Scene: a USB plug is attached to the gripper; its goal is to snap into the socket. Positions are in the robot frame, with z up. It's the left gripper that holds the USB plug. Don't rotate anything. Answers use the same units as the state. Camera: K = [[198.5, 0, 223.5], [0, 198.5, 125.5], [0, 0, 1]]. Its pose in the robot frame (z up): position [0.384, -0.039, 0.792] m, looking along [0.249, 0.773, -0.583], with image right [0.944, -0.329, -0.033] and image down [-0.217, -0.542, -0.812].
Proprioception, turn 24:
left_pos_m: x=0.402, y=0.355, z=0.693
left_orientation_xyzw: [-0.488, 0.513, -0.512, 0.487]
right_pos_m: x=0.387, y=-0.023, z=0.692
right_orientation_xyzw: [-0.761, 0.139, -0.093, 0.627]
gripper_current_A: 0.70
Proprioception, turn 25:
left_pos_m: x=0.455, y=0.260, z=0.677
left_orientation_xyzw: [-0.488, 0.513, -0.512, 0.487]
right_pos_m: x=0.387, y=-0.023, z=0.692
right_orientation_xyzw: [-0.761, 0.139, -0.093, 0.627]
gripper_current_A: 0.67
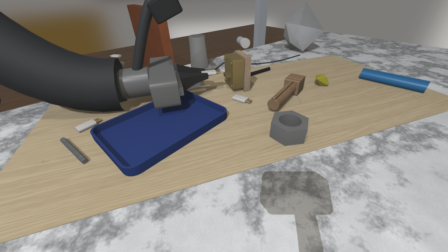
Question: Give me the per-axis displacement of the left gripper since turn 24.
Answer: x=0.053, y=-0.095, z=-0.016
